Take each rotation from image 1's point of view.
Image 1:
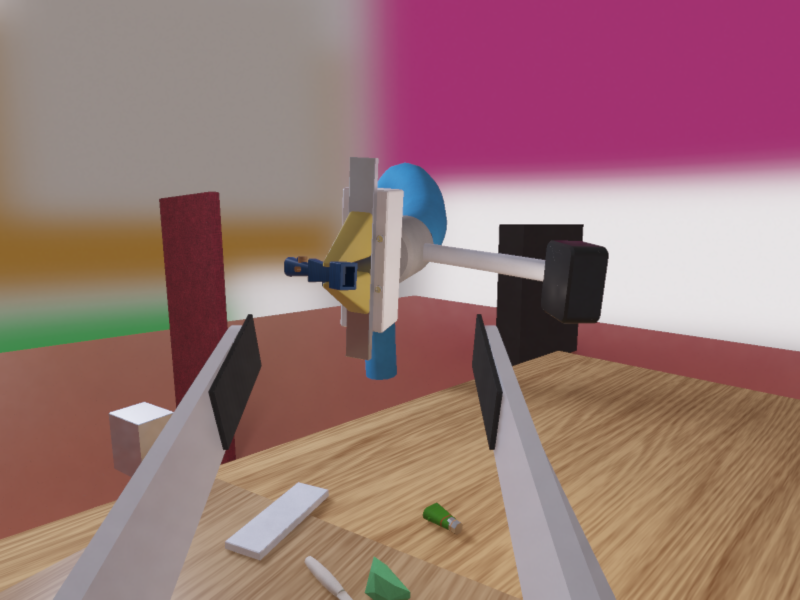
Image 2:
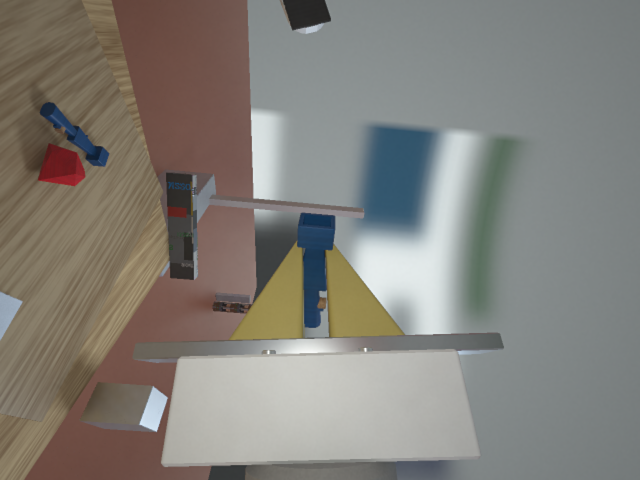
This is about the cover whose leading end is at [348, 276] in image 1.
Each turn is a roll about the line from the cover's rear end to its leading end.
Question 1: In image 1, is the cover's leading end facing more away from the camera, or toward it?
Toward
